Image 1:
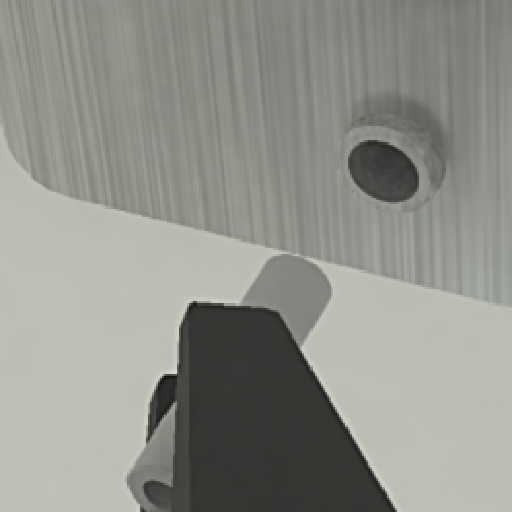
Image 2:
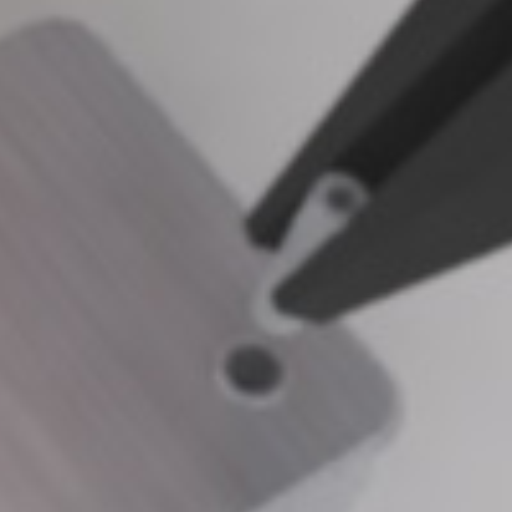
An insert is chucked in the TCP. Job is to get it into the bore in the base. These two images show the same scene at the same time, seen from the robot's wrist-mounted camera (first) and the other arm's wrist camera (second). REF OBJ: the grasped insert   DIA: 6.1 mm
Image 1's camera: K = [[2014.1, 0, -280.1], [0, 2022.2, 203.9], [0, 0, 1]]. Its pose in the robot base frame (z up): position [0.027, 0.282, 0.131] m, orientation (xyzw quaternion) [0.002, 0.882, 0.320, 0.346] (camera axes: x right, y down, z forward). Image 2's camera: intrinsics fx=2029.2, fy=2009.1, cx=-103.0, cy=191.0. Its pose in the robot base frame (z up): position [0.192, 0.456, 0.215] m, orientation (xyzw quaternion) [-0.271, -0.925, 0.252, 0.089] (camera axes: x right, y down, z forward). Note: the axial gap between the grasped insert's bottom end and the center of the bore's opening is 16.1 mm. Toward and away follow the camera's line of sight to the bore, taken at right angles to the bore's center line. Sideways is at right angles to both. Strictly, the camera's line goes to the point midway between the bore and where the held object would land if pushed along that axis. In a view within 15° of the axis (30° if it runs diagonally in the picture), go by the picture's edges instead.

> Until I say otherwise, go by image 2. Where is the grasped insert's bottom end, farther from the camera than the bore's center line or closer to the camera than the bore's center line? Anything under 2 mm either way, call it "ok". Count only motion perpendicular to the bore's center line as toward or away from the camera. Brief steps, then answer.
Image 2: leading end at (278, 312), bore at (253, 369)
Image 1: leading end at (297, 282), bore at (383, 172)
Let g be the gap along the axis, d the offset away from image 2's camera, and s the offset to the right in image 2
s ≈ 0.2 mm
In image 2 it looks 7.2 mm out along the axis: 0.47 g + 0.88 d = 7.2
In image 1 it looks 11.5 mm out along the axis: 0.69 g - 0.64 d + 0.33 s = 11.5
Solving: g = 16.2 mm, d = -0.4 mm
Answer: ok
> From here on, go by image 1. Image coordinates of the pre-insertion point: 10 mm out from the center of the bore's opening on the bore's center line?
(333, 237)
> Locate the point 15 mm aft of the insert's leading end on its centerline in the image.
(221, 401)
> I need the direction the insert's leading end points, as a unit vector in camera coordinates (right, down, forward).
[0.56, -0.61, 0.56]
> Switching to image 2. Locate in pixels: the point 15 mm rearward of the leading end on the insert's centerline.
(313, 249)
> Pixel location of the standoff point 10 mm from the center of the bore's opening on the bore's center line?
(268, 331)
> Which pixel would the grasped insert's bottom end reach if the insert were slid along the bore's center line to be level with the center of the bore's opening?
(253, 373)
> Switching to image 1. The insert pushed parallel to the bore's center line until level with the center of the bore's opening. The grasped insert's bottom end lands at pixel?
(379, 175)
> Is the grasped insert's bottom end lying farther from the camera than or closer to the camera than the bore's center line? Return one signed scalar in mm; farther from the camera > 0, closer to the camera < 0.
+0.6
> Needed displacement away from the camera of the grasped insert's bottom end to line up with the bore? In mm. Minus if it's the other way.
-0.6
